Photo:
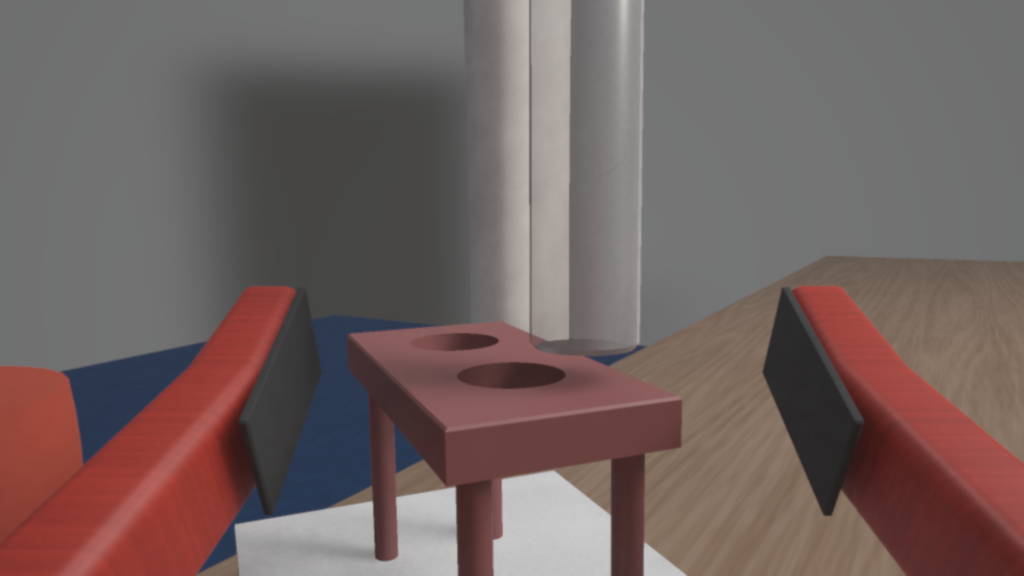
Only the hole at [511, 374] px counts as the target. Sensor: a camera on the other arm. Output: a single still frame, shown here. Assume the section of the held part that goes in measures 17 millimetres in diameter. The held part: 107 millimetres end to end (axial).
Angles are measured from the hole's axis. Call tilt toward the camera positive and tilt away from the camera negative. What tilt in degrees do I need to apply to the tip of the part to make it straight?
-2°
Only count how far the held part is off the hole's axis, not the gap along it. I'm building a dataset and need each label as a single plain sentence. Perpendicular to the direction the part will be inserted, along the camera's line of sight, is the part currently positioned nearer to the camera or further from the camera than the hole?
It is positioned nearer to the camera.
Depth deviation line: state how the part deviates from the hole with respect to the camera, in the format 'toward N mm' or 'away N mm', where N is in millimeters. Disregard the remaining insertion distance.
toward 3 mm
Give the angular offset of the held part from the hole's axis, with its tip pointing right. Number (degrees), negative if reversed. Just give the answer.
-1
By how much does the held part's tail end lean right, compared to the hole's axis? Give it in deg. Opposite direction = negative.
1
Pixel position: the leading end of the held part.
(584, 346)
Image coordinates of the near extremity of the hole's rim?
(508, 388)
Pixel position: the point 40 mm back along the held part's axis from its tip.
(585, 83)
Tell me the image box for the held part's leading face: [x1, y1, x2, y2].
[534, 338, 633, 356]
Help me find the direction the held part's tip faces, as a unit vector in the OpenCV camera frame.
[0.00, 1.00, 0.09]
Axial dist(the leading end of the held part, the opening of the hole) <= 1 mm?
no
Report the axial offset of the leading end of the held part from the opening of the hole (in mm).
5 mm
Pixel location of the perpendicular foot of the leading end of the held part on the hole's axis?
(510, 343)
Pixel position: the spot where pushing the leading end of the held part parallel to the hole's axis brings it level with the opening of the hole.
(584, 379)
